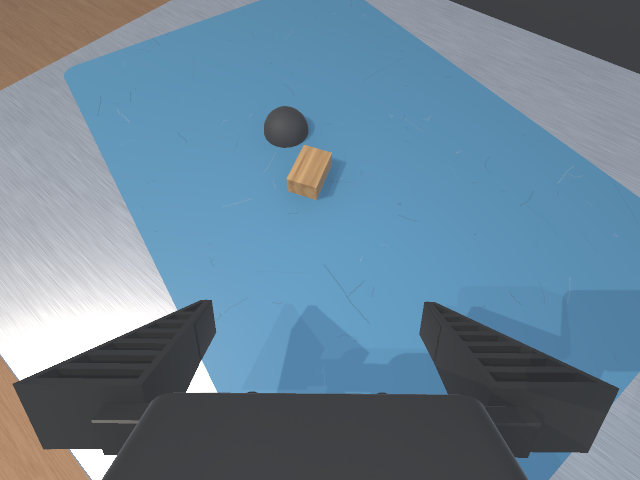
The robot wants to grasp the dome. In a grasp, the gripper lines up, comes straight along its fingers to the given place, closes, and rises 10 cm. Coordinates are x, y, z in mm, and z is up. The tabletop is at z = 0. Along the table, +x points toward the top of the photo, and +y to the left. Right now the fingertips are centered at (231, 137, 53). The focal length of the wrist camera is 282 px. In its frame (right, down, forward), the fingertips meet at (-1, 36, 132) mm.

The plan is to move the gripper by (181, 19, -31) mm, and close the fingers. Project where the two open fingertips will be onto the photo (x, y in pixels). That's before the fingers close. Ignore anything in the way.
(238, 102) and (354, 103)

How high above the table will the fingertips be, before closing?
22 mm

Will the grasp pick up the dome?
No

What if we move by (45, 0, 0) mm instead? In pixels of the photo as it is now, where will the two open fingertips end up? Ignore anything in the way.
(227, 230) and (408, 232)

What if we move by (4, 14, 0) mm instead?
(186, 308) and (391, 310)

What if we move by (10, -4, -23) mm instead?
(238, 305) and (413, 307)

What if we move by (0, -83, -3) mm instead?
(390, 317) and (592, 319)
